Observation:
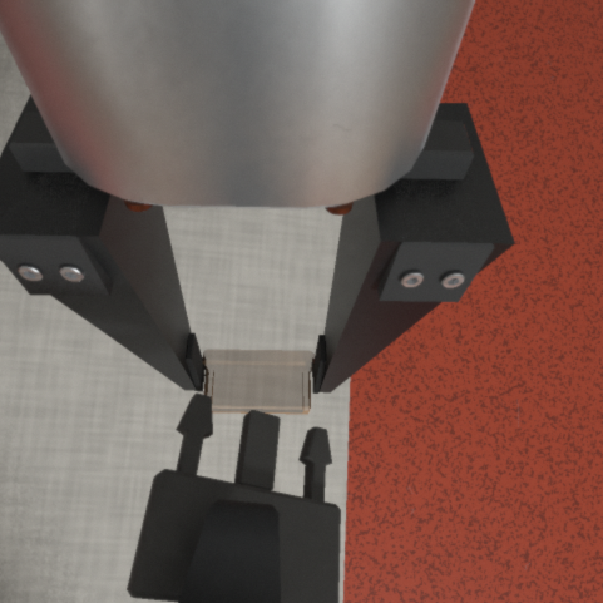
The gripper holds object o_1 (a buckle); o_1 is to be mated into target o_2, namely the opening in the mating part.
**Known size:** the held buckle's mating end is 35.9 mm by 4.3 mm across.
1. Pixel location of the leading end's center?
(262, 415)
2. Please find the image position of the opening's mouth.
(257, 410)
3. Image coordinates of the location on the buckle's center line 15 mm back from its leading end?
(254, 481)
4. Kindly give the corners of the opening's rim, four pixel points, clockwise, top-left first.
(210, 408), (304, 409), (303, 412), (212, 411)
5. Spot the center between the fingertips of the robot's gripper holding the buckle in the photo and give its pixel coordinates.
(248, 514)
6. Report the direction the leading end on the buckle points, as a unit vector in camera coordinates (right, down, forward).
[0.10, -0.87, 0.48]
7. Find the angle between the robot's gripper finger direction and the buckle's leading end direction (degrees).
0 degrees
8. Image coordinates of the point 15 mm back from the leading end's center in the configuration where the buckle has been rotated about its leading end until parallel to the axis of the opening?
(260, 484)
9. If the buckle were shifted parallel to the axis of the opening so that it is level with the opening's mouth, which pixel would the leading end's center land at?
(264, 338)
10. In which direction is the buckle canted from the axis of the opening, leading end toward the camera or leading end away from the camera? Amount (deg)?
away, 9 degrees
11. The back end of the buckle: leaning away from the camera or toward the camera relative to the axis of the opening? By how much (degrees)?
toward, 9 degrees
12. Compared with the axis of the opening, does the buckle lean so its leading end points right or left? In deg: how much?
right, 5 degrees
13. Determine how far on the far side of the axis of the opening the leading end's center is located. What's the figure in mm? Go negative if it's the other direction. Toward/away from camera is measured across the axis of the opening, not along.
-70
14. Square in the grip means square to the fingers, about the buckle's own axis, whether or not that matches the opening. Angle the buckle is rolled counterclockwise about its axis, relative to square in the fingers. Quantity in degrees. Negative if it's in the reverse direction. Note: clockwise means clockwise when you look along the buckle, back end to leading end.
-25
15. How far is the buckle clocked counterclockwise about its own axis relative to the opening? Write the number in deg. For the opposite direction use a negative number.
-25
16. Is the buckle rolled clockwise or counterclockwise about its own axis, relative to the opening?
clockwise
